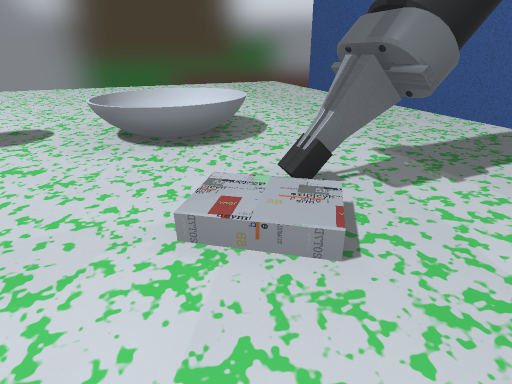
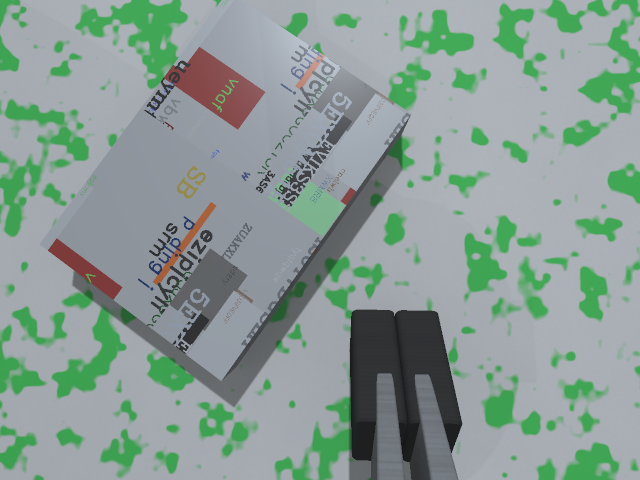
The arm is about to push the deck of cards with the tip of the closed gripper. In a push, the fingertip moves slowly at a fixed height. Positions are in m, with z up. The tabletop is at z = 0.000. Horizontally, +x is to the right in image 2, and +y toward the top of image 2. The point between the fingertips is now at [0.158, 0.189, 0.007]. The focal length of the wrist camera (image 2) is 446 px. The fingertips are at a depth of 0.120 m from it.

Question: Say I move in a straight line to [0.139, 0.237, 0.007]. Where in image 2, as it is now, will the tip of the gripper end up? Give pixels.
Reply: [321, 156]

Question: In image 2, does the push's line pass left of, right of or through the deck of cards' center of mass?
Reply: Right of it

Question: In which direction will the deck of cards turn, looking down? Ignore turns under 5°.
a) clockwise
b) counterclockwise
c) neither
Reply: b
